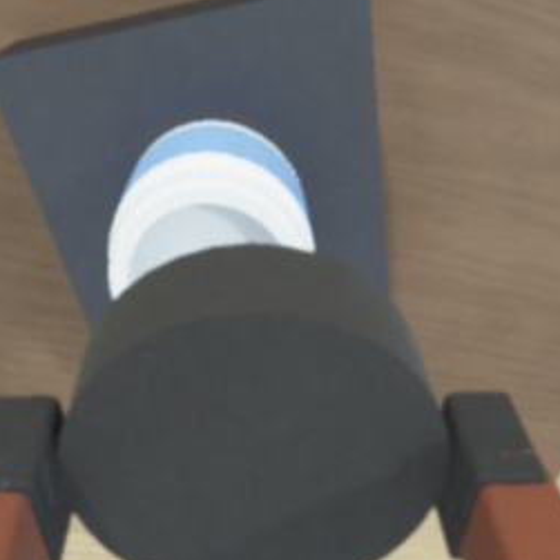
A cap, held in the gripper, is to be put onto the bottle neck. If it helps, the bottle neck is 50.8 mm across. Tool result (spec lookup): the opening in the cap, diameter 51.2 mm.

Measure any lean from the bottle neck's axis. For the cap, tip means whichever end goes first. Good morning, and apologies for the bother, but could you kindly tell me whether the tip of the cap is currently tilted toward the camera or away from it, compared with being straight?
Toward

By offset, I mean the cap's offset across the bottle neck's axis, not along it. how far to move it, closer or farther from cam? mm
farther, 13.1 mm

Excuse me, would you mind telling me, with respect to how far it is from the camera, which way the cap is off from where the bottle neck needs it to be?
Too near the camera

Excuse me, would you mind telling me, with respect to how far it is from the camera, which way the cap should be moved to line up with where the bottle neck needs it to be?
Farther from the camera

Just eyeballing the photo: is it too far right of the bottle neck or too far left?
It's too far right.
